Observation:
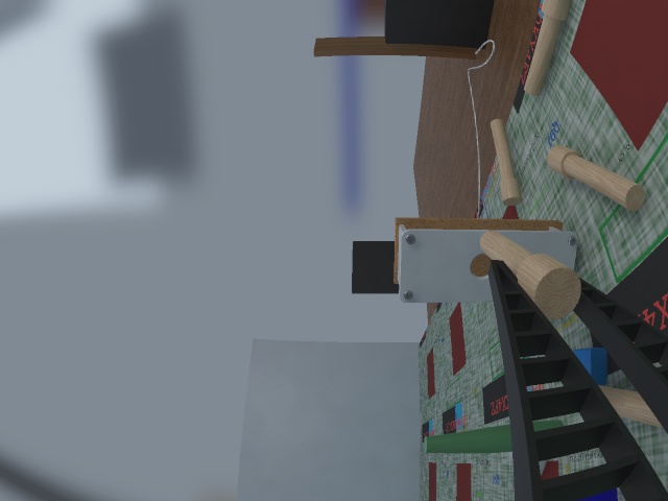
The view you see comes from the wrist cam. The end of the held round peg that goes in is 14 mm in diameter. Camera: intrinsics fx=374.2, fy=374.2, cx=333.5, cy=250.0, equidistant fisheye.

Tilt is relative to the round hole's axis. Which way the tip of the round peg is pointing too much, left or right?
It points too much to the right.
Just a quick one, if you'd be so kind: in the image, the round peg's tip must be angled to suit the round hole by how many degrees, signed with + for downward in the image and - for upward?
-2°
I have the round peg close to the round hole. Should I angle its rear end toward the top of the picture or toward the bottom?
Bottom
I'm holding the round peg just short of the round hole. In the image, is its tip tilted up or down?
Down
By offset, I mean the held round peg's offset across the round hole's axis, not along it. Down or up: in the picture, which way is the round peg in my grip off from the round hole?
up
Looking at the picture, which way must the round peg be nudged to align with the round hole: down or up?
Down
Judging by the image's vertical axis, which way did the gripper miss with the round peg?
Up
